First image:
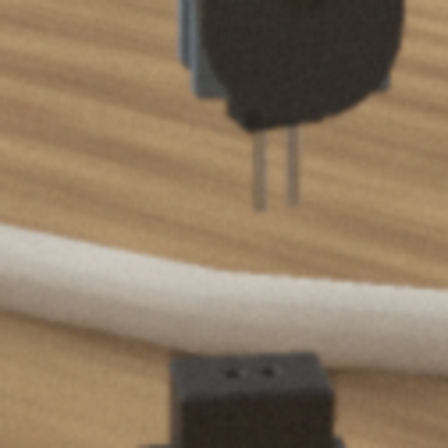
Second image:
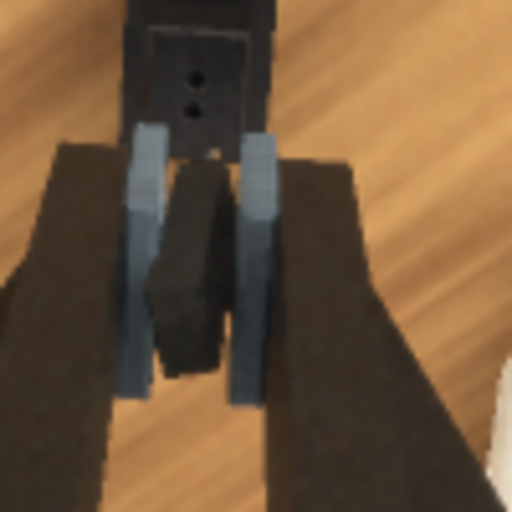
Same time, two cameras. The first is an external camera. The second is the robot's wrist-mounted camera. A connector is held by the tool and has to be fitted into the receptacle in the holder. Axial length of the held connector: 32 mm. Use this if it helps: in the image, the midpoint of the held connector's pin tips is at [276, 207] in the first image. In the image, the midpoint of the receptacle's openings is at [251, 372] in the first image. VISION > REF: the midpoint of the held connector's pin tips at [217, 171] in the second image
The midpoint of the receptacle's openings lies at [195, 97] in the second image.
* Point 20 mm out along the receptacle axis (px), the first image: [251, 104]
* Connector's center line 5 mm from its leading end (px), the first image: [275, 141]
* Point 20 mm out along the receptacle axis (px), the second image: [189, 180]
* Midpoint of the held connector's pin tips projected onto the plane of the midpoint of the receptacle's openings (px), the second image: [219, 123]
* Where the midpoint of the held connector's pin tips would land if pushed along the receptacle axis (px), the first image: [275, 361]
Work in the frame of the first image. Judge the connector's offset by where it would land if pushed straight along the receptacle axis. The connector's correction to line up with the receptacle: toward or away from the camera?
Toward
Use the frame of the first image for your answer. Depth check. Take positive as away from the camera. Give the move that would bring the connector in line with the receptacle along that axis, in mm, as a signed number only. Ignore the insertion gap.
-2
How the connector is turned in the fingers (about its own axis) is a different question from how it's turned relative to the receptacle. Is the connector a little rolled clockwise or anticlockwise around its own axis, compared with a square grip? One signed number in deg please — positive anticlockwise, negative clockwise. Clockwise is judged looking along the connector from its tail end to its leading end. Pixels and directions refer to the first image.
+15
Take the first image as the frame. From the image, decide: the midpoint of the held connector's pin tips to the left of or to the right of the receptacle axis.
Right
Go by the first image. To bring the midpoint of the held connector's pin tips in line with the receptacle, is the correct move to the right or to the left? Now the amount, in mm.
Left, 2 mm
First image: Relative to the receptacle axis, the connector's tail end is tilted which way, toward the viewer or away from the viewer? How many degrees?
Toward, 3 deg
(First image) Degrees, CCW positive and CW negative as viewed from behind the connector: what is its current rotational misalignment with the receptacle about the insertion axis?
15°
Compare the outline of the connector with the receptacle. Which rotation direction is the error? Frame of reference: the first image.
Counterclockwise
